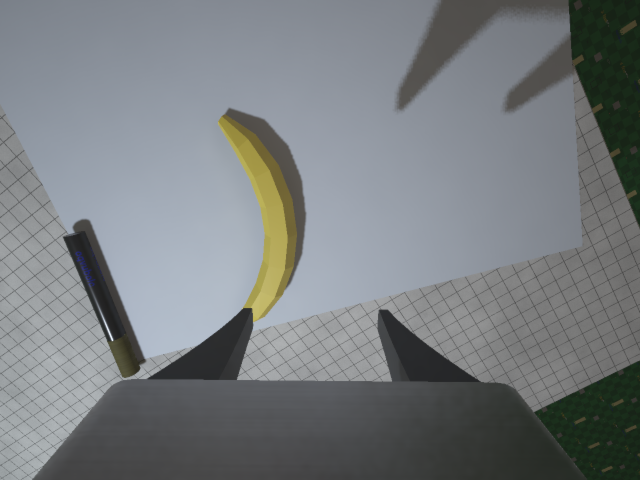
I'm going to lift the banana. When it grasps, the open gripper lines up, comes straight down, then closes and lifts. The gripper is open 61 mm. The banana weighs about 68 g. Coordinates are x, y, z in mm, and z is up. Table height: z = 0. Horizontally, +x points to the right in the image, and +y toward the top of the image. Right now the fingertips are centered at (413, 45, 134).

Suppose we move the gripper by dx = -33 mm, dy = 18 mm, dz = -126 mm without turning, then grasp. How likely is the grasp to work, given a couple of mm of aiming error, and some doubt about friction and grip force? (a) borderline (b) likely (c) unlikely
b

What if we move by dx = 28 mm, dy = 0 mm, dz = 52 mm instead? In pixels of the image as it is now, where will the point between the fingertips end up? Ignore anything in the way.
(398, 396)

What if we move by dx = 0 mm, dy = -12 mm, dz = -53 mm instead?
(316, 292)

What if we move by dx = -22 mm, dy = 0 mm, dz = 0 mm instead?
(271, 318)

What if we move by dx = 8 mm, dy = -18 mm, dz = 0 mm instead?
(331, 349)

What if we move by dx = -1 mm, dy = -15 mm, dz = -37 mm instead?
(315, 308)

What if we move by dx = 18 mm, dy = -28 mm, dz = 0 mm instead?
(351, 366)

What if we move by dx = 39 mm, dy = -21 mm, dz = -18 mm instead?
(386, 335)

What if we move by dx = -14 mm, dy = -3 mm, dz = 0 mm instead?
(286, 323)
